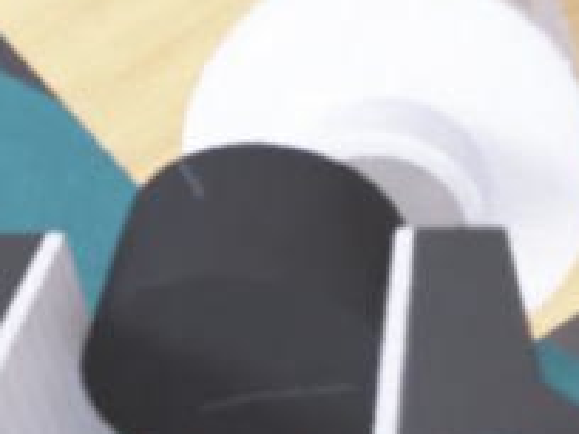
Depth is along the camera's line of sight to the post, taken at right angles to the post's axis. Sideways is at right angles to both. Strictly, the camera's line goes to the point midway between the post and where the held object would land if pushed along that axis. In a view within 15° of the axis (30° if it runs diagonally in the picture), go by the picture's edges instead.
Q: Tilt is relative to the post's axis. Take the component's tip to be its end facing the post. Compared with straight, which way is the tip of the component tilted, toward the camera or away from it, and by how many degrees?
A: Toward the camera, 18°
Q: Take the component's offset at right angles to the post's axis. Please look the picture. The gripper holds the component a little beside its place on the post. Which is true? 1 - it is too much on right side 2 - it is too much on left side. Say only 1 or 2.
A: 2
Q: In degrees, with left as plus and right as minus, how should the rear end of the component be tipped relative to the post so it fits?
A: +8°
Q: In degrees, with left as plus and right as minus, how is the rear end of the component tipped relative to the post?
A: -8°
